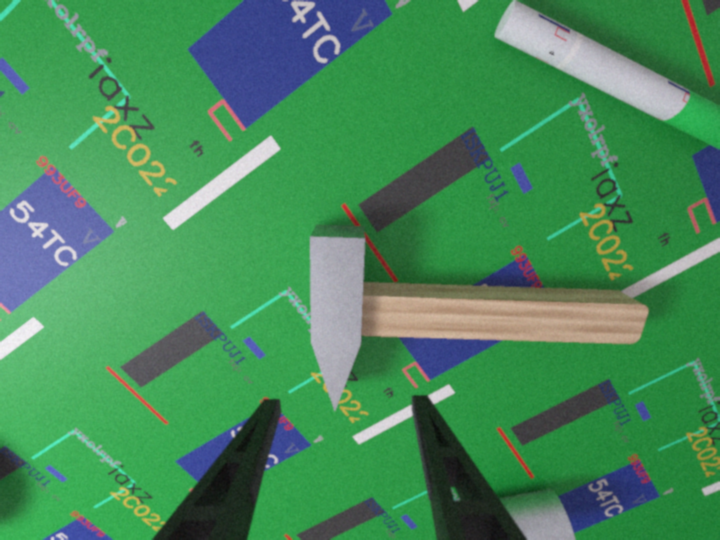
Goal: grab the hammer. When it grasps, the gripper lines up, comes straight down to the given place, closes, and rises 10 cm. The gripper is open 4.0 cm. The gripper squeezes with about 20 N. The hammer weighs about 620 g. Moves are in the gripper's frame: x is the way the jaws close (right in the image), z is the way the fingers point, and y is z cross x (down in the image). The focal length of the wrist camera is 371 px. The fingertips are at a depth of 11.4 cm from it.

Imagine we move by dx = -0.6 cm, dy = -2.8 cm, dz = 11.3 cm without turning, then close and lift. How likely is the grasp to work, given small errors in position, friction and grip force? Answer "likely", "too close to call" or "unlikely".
too close to call

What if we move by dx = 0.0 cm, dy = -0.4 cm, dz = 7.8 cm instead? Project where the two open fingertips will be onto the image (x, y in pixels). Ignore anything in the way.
[311, 293] and [390, 291]

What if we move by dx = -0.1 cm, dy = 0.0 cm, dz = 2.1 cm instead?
[288, 365] and [400, 363]

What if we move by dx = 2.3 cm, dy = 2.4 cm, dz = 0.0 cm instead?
[357, 462] and [480, 459]

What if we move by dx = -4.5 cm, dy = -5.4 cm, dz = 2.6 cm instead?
[143, 217] and [266, 213]
